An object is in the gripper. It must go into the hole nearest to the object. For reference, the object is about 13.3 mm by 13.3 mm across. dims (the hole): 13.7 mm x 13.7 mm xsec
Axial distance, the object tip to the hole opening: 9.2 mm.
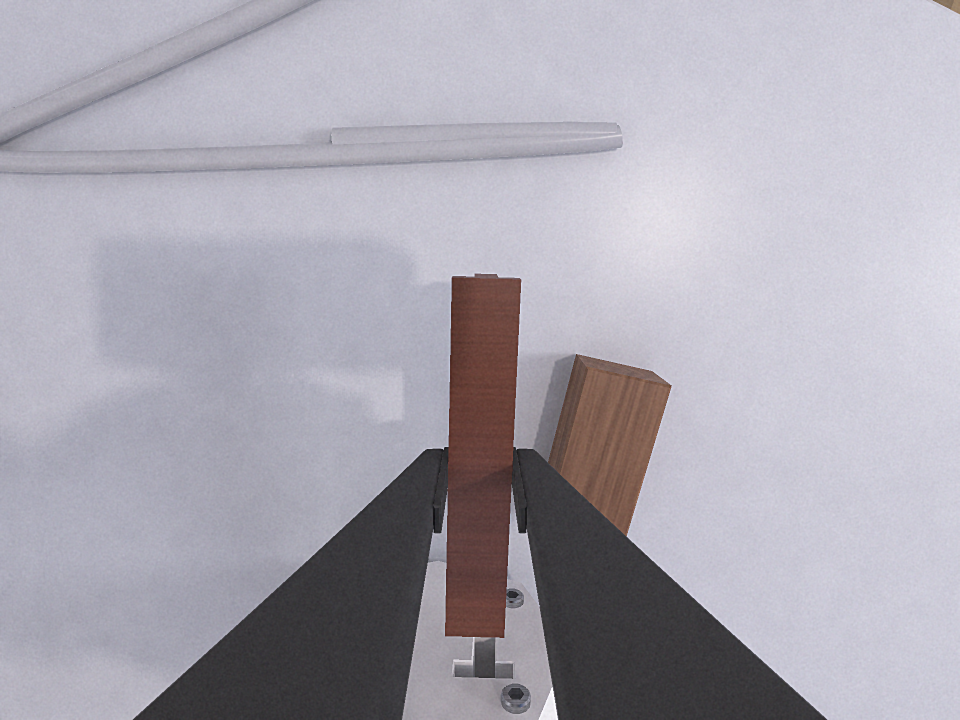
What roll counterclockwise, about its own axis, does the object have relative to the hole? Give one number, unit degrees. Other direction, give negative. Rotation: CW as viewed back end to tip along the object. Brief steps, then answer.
Across its tip, its midline runs from (446, 615) to (503, 617)
Matched to the hole, that would run from (446, 615) to (503, 618)
So it's rolled about 2° counterclockwise
Final answer: 2
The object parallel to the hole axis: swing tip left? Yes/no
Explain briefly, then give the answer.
Tip at (474, 616)
50 mm back along its center line: (481, 415)
If it were straight, that would be at (474, 413)
The difference has a component of 7.0 px right
At about 4.59 px/mm, that's 7.0 / 4.59 = 1.5 mm
Its back end leans asin(1.5 / 50) = 2° that way, so its tip points left
Final answer: No
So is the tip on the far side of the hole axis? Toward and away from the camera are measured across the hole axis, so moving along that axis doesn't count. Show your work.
Tip at (474, 616), hole at (484, 654)
Gap along the axis ≈ 9.2 mm
Pushed straight in, it lands at (475, 650)
Its miss has a component of 3.9 px to the far side
Scale that way ≈ 3.03 px/mm
Offset = 3.9 / 3.03 = 1.3 mm
Final answer: Yes
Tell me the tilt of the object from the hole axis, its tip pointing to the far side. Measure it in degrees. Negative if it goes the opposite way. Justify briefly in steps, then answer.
Tip at (474, 616)
50 mm back along its center line: (481, 415)
If it were straight, that would be at (474, 413)
The difference has a component of 2.4 px to the near side
At about 1.32 px/mm, that's 2.4 / 1.32 = 1.8 mm
Its back end leans asin(1.8 / 50) = 2° that way, so its tip points to the far side
Final answer: 2
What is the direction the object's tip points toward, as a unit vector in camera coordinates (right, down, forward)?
[-0.03, 0.97, 0.22]
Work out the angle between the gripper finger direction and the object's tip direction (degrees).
88 deg
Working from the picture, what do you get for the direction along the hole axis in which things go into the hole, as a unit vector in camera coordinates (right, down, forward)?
[0.00, 0.98, 0.19]
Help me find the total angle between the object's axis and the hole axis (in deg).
3 deg
